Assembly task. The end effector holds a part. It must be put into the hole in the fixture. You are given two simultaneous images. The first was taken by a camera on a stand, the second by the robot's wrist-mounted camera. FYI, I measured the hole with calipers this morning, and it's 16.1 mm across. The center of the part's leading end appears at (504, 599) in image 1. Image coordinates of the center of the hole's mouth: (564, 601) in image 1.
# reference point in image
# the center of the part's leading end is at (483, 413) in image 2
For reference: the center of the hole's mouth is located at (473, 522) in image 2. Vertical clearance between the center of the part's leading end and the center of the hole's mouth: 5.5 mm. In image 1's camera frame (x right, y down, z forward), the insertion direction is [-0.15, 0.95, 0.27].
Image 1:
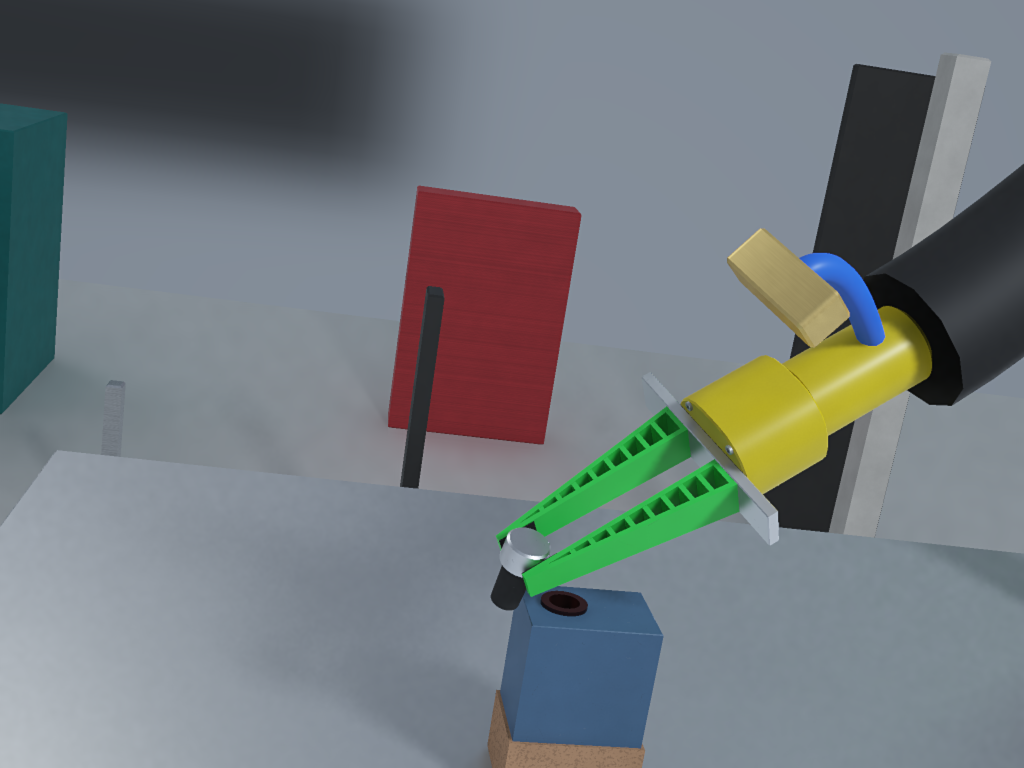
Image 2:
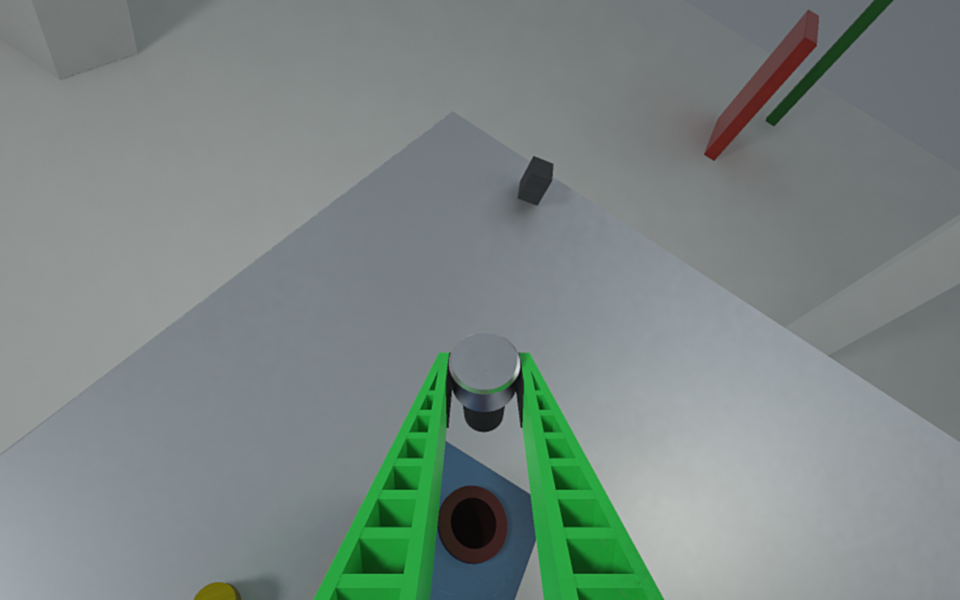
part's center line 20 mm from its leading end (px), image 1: (517, 570)
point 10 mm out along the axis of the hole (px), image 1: (567, 583)
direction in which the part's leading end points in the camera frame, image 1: [-0.31, 0.80, 0.52]
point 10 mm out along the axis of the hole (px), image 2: (483, 515)
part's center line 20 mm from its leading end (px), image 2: (484, 388)
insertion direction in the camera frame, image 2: [-0.33, 0.56, 0.76]
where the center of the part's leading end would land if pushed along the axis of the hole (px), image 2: (478, 418)
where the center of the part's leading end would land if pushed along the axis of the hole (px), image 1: (503, 609)
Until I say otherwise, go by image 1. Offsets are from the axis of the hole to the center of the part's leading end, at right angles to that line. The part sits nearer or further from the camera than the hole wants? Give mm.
Nearer, 21.8 mm.
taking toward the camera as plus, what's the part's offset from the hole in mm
+21.8 mm
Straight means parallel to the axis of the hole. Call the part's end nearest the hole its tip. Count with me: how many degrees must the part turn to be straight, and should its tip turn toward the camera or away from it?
16 degrees, toward the camera.
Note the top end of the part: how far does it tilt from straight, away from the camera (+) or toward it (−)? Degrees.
-16°
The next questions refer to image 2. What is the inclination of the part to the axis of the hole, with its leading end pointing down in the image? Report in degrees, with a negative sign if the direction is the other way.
1
